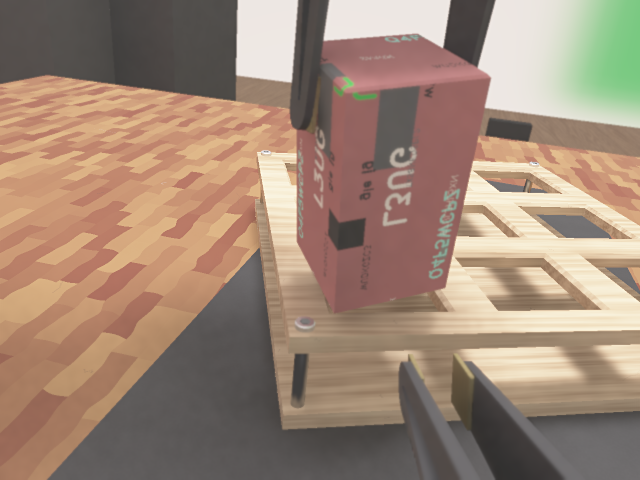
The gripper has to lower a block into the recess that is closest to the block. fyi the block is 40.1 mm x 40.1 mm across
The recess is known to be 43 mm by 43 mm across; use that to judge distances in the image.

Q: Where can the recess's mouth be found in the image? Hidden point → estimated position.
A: x=377, y=279

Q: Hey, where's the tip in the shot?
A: x=367, y=265

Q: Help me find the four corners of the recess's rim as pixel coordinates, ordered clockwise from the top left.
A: x=314, y=252, x=412, y=253, x=450, y=309, x=332, y=310

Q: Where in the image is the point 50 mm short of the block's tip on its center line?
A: x=379, y=136

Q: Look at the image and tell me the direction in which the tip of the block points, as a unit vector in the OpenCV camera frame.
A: [-0.02, 0.80, 0.60]

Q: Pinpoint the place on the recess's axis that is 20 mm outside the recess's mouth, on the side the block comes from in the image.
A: x=384, y=232

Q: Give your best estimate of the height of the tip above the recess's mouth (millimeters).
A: 11.9 mm

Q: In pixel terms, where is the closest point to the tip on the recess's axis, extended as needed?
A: x=381, y=251

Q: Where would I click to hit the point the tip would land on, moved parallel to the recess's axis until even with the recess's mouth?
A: x=362, y=293

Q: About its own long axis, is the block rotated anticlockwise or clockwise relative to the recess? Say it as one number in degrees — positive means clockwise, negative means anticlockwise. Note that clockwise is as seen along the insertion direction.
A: -11

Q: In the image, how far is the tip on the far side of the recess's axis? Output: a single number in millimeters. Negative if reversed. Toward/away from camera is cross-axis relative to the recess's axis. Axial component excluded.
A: -12.8

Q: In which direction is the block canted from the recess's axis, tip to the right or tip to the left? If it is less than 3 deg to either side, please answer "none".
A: none

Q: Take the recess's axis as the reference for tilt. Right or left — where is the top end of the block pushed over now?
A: It is pushed over to the left.

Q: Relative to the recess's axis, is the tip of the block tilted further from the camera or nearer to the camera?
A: Further

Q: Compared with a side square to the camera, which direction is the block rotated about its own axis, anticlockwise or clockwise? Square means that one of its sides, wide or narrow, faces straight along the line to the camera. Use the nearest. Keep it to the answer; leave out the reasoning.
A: Anticlockwise
